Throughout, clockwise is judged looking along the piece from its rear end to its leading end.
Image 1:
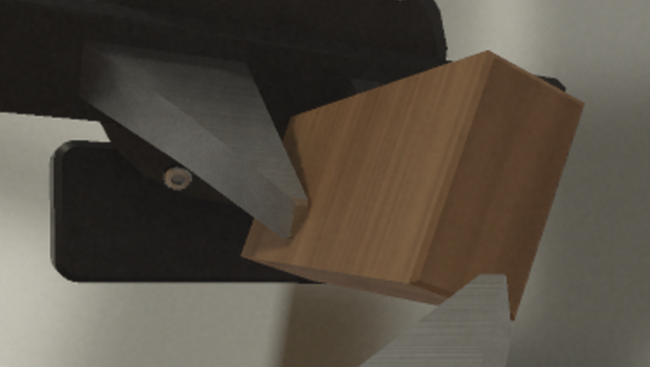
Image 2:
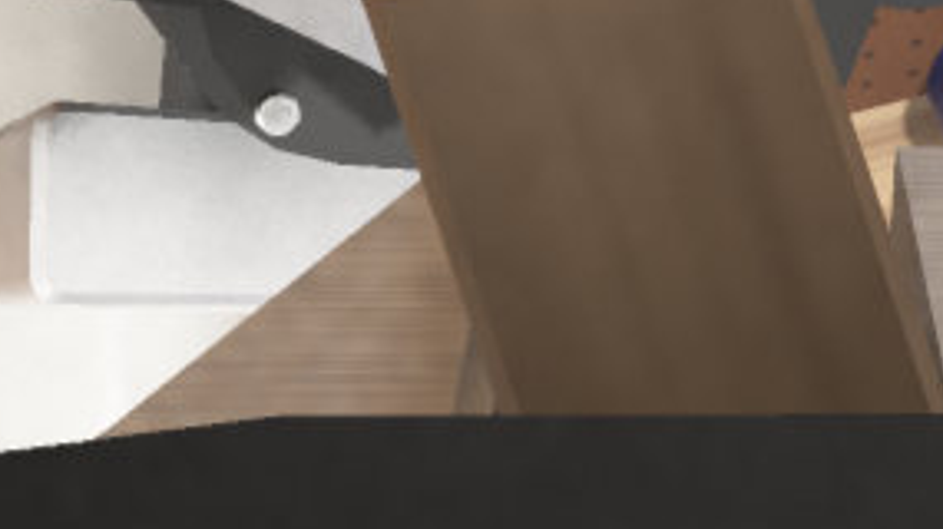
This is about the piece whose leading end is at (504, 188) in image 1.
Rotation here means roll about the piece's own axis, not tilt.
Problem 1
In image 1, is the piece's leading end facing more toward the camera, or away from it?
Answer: toward
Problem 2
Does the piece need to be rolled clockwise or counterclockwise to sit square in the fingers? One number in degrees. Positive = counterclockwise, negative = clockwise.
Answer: -18
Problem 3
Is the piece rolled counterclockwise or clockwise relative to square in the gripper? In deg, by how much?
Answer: counterclockwise, 18°
